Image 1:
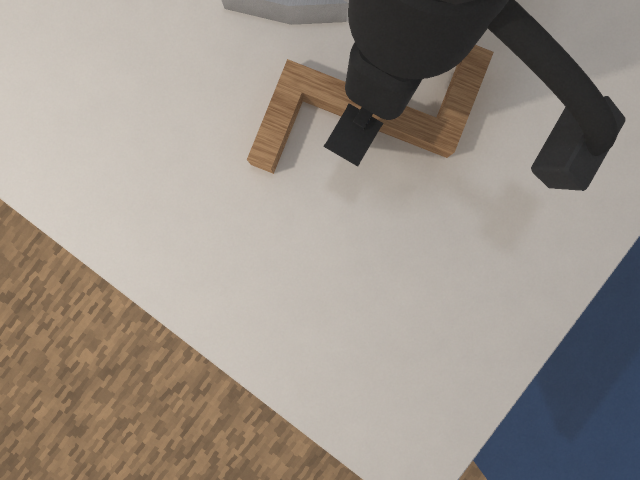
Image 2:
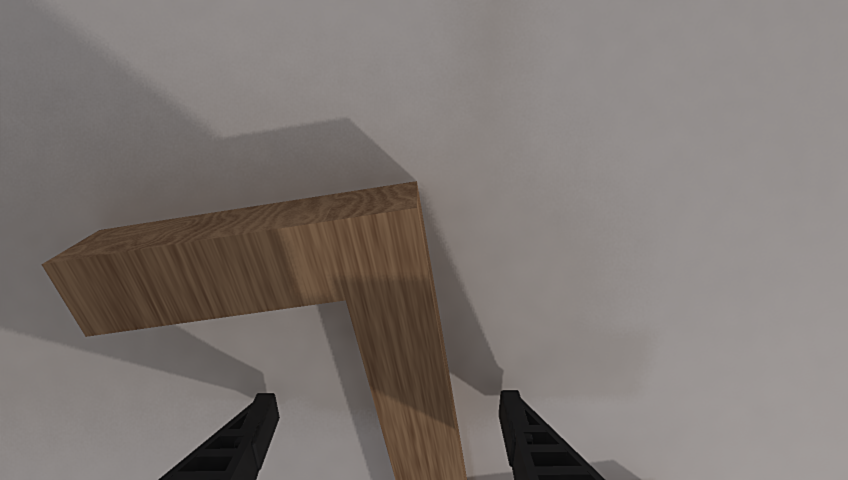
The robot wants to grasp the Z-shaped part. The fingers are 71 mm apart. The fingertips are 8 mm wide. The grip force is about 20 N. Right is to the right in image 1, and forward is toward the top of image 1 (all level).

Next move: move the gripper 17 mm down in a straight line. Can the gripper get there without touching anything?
No.
